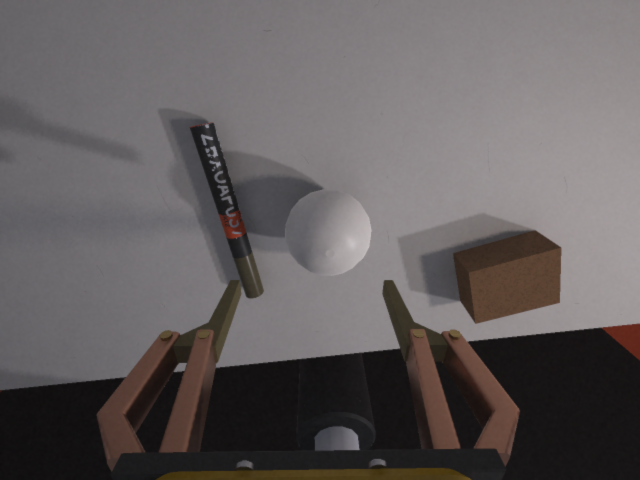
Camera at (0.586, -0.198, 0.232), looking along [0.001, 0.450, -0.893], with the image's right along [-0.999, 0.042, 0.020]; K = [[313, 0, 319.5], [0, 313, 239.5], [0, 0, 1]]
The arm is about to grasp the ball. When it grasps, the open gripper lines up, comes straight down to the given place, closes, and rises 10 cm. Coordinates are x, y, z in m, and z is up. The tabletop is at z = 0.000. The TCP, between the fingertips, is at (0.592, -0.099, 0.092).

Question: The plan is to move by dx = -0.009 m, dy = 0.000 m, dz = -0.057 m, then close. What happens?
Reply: It's held firmly, and lifts cleanly.
